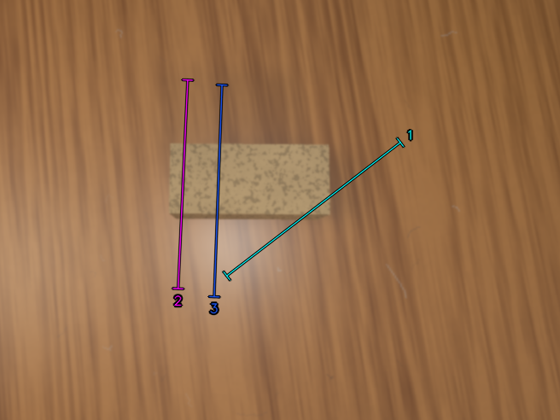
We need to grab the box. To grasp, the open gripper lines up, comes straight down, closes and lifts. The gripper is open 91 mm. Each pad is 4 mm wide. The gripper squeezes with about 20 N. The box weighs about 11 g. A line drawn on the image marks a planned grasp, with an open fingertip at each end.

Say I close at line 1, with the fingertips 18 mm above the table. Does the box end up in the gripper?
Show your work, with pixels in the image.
Open fingertips: (226, 275) and (400, 142)
Way in: clear.
The fingers overlap it by 6 mm from their tips.
They meet a corner or a slope.
That's too steep for friction to hold.
Answer: No.
